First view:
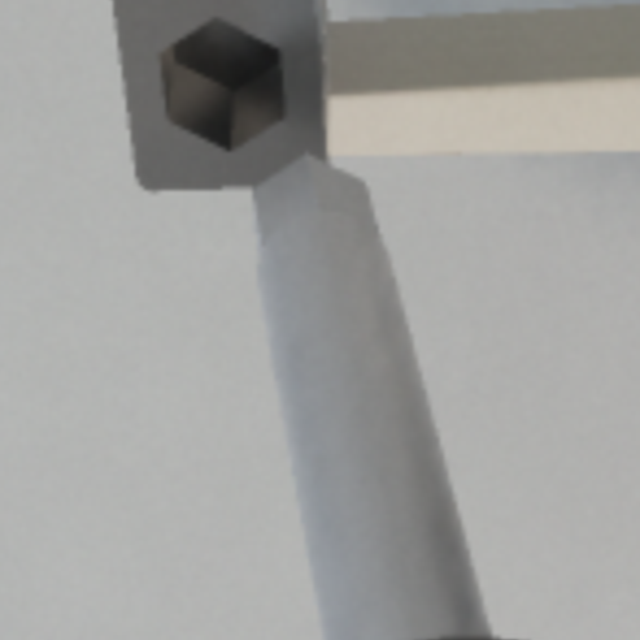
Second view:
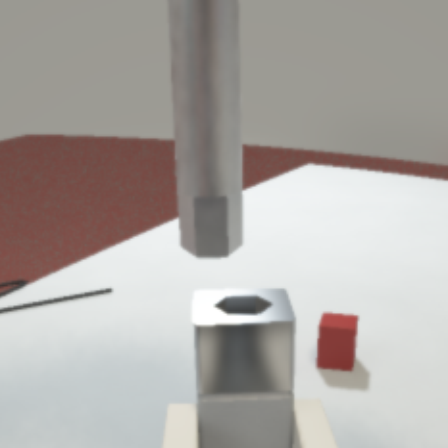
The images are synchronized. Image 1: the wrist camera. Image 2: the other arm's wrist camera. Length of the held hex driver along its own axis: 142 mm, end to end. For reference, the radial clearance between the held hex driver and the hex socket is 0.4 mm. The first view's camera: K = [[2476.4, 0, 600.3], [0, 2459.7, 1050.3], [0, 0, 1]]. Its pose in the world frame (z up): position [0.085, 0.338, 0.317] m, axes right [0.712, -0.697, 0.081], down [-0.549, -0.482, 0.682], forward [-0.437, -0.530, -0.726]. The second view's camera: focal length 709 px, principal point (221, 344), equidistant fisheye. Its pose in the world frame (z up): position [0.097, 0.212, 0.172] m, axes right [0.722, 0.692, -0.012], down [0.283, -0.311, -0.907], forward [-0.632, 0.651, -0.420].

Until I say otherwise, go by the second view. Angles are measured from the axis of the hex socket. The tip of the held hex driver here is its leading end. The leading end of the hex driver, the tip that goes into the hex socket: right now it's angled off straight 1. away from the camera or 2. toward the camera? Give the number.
1
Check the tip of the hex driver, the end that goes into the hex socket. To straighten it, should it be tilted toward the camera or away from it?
Toward the camera
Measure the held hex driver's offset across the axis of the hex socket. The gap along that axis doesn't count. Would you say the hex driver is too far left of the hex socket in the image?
Yes
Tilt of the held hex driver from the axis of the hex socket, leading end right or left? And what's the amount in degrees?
0°
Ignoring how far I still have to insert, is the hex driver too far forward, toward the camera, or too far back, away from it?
It's too far forward.
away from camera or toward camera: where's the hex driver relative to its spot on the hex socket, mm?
toward camera, 6.4 mm
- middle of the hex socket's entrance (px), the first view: (223, 85)
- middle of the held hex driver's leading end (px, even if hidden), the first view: (310, 213)
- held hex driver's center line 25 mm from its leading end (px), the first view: (348, 379)
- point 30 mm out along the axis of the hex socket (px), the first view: (210, 267)
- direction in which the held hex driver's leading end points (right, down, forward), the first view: [-0.18, -0.69, 0.70]
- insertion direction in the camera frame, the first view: [-0.08, -0.69, 0.72]
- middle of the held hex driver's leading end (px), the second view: (212, 248)
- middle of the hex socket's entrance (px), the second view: (242, 304)
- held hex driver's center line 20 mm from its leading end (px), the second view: (207, 121)
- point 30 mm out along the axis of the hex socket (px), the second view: (239, 125)
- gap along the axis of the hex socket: 1.19 cm
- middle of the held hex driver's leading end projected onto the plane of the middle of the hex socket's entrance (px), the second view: (214, 320)
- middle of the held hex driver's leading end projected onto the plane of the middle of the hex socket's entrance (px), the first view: (311, 145)
